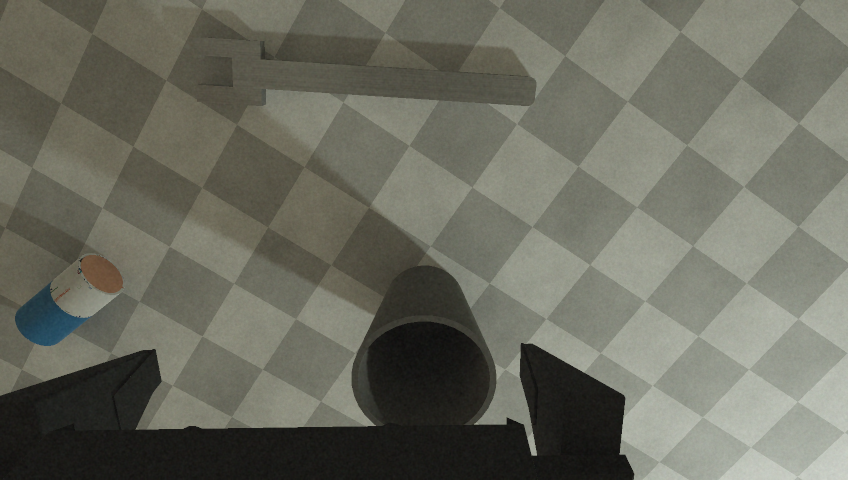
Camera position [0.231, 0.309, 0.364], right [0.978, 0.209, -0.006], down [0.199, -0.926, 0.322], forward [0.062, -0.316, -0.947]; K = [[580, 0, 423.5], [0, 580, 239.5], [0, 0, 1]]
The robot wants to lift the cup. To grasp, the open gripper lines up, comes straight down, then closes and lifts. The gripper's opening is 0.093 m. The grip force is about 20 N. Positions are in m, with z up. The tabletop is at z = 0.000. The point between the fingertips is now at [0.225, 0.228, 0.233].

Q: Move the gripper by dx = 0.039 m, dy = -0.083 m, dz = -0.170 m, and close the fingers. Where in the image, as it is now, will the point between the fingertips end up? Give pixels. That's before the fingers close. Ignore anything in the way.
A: [424, 344]

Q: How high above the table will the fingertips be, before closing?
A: 0.062 m

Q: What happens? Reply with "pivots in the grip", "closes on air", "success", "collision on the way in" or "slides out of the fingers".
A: success
